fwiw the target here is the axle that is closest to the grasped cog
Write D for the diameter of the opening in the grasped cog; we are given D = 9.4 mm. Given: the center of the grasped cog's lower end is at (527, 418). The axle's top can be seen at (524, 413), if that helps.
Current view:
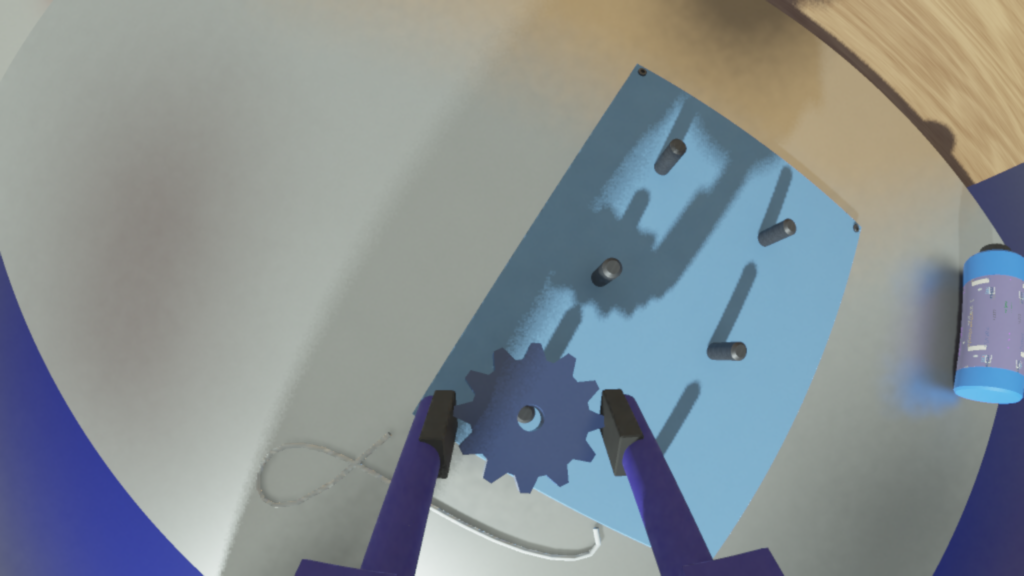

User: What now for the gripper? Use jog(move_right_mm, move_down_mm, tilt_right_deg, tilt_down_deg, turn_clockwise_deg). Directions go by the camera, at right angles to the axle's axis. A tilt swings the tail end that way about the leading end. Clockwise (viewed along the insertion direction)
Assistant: jog(-0.8, -0.2, -5, 10, 0)

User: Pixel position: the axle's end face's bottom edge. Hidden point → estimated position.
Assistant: (524, 420)

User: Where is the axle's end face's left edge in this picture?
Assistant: (517, 413)

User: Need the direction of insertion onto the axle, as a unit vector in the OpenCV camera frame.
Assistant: [0.00, 0.14, 0.99]

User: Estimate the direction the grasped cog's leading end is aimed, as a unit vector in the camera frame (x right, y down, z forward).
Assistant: [-0.09, 0.32, 0.94]

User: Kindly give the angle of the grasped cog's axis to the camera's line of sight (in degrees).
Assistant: 7

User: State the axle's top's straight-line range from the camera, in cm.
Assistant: 16.6 cm

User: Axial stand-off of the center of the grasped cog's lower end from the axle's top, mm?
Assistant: Can't tell exactly when looking along the axis: roughly 3 to 20 mm. A side view would help.

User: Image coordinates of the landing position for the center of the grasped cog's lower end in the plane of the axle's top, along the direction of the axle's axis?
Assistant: (526, 413)
